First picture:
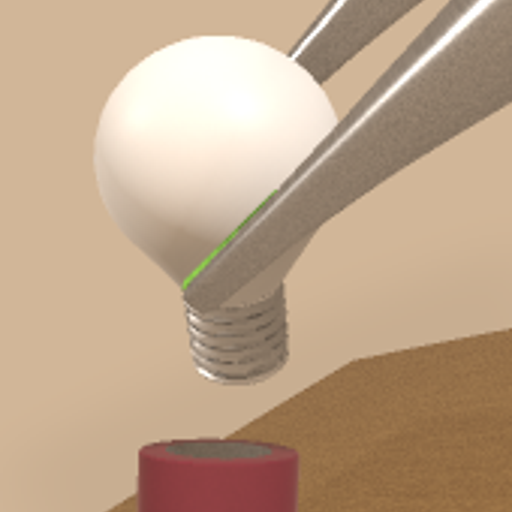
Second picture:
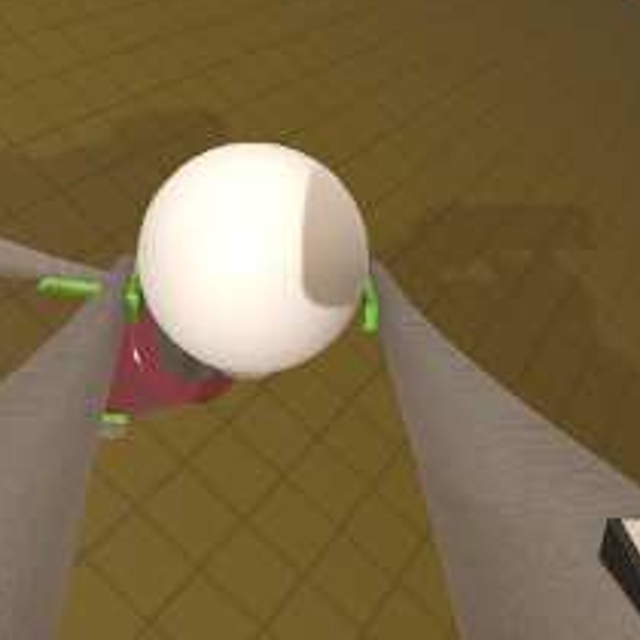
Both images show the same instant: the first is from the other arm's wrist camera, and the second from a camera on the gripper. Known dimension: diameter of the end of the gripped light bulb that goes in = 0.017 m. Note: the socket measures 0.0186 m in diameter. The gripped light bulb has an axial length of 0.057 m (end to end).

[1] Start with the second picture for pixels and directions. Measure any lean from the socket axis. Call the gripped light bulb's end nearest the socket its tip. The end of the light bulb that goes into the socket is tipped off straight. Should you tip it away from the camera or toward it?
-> toward

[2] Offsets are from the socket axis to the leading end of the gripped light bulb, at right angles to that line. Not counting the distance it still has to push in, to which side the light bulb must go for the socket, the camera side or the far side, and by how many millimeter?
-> To the camera side, 1.5 mm.

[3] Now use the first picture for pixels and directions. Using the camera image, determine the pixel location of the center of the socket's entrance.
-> [218, 449]

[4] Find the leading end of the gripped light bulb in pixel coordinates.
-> [240, 358]

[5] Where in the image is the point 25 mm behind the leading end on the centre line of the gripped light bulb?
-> [227, 233]

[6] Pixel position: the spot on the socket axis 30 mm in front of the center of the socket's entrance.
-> [222, 275]

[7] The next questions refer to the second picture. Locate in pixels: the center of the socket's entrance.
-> [189, 337]

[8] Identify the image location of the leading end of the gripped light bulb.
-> [246, 340]

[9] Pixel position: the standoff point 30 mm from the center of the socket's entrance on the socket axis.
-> [276, 304]

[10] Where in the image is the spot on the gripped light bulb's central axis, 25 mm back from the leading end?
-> [250, 290]

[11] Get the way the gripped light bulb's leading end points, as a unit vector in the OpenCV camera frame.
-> [-0.04, 0.41, 0.91]

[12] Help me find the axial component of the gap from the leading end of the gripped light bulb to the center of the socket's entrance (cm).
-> 1.57

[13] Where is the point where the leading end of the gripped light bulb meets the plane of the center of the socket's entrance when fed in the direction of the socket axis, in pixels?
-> [202, 355]

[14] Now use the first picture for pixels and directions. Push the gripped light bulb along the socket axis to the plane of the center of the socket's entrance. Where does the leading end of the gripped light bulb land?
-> [238, 447]
